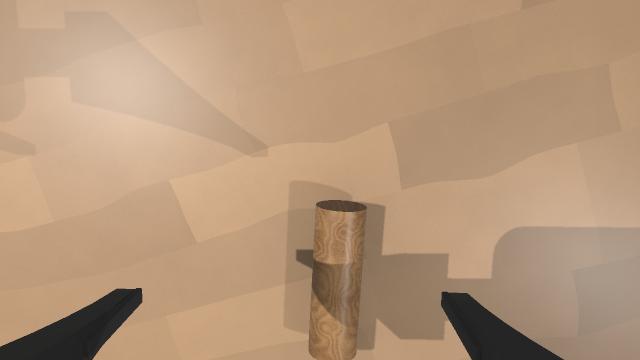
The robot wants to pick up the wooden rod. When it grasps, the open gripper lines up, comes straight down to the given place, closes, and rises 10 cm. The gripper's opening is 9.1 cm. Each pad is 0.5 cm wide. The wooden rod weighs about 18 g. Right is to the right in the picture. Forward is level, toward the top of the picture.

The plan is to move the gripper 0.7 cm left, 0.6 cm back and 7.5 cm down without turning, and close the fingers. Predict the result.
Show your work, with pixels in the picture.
Open fingertips: (192, 239) and (385, 241)
Their height above the table: 0.7 cm
Way in: clear.
The fingers overlap it by 1.6 cm from their tips.
Width at the pads: 2.4 cm
Once gripped, the pads press on it about 10° from head-on.
Weight: about 18 g
Center of mass: (336, 279), 1.7 cm horizontally from the middle of where it's gripped
The pads can hold that.
Answer: It's held firmly, and lifts cleanly.

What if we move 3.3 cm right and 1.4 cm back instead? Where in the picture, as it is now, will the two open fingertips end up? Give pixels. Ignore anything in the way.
(251, 336) and (546, 340)

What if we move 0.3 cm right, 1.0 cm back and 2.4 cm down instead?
(178, 291) and (430, 294)

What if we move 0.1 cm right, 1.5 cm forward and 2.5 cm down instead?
(171, 223) and (427, 226)

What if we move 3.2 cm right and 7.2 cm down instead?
(274, 229) and (471, 231)

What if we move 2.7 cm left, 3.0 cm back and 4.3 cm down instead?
(124, 319) and (344, 321)

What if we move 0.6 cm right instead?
(162, 295) and (460, 299)

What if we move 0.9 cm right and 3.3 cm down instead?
(201, 257) and (442, 260)

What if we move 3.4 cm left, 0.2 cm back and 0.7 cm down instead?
(48, 290) and (330, 294)
